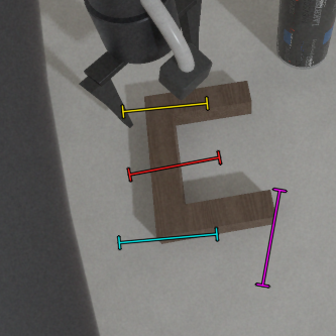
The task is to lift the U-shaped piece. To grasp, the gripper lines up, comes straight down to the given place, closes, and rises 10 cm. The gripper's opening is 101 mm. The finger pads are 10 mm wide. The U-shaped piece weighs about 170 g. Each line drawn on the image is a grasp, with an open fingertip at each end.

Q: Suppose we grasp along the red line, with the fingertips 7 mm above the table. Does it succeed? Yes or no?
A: Yes
